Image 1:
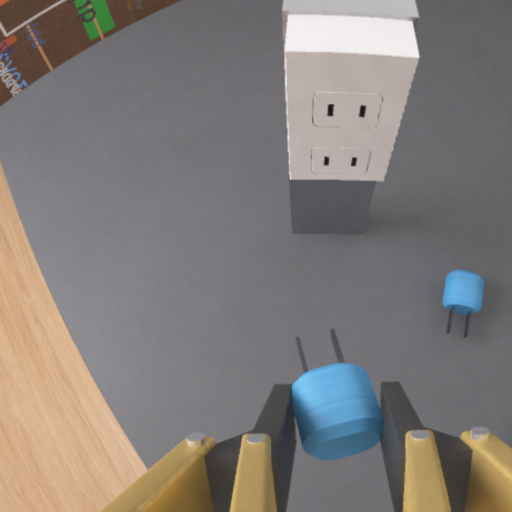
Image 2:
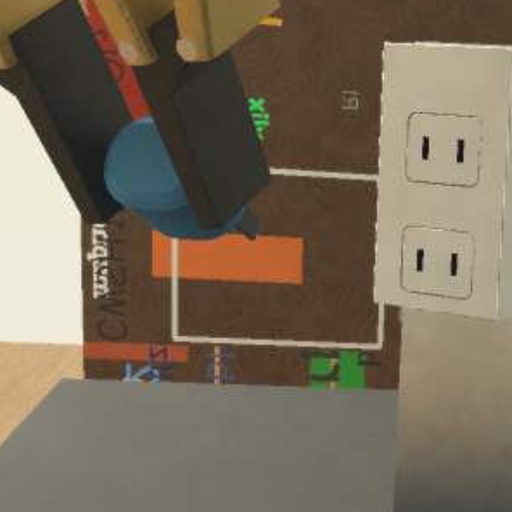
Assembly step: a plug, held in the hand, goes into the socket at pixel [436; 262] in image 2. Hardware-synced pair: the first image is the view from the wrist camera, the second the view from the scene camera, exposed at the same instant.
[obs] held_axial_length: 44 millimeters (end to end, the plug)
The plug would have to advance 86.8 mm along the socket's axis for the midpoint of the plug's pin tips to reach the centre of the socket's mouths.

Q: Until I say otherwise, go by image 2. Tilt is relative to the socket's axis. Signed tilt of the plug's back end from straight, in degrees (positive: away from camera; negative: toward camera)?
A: -17°

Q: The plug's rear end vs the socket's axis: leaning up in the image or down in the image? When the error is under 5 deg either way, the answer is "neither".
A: Up

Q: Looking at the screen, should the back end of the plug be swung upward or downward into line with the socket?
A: downward

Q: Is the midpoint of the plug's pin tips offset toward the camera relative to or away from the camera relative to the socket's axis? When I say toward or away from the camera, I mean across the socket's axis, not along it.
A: Away

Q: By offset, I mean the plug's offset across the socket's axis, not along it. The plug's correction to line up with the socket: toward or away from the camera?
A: Toward

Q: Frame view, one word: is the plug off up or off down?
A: up

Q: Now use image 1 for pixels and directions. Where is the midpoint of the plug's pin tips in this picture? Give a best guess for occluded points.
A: (315, 337)

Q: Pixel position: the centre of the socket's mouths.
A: (340, 161)

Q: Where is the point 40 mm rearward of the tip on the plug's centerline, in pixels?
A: (343, 435)

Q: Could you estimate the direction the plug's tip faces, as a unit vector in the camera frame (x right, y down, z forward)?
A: [-0.26, -0.76, 0.60]

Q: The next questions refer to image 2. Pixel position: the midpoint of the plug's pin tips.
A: (232, 227)

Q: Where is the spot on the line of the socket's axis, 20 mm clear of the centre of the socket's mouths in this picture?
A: (404, 266)

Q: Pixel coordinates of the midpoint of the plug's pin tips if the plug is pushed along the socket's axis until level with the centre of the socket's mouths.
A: (407, 218)

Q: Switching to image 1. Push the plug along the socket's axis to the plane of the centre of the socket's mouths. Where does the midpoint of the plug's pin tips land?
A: (315, 143)

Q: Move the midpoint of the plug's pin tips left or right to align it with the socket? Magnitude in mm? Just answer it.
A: Right, 11.0 mm

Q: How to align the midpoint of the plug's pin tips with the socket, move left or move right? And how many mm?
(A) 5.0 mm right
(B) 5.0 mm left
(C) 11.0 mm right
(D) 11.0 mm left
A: C
